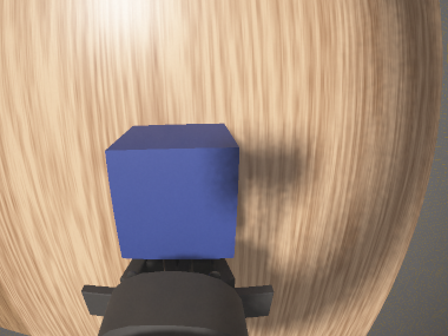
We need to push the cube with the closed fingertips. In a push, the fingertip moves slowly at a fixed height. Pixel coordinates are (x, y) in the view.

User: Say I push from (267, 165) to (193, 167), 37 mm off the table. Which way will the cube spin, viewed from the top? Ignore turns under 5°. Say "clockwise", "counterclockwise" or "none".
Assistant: counterclockwise
